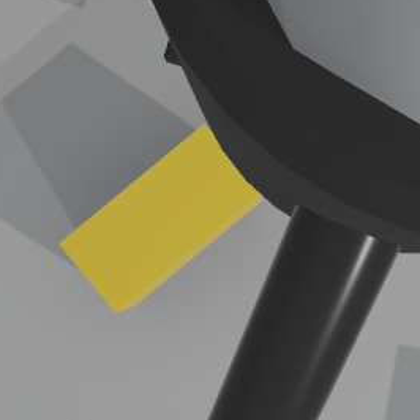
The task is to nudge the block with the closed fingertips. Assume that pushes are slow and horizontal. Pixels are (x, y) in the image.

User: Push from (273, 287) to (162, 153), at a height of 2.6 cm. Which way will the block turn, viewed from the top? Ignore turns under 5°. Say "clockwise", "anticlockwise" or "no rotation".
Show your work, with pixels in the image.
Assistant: In the image, it goes mostly up.
The center of mass is at (167, 220).
The push's line passes right of the center of mass.
Pushing up, right of the center of mass, turns it counterclockwise.
Answer: anticlockwise
